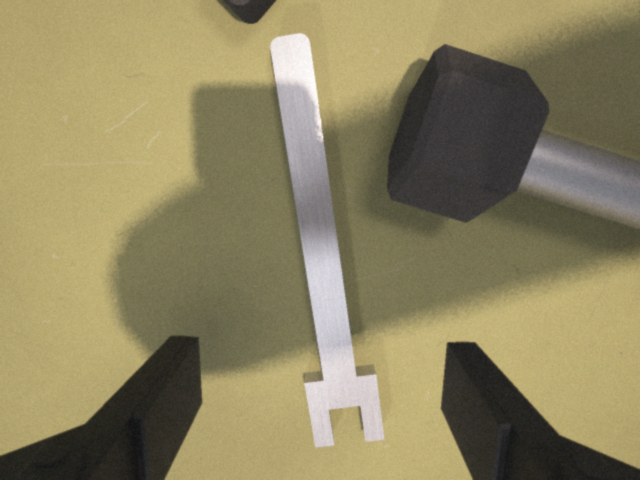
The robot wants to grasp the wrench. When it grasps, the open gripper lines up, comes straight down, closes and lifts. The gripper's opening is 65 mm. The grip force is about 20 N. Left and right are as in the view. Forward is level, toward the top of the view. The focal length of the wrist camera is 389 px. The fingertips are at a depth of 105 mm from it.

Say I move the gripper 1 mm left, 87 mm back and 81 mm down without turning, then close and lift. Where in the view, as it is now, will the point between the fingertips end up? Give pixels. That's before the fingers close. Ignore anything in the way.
(320, 437)

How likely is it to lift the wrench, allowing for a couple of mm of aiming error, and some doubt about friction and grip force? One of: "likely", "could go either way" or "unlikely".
could go either way
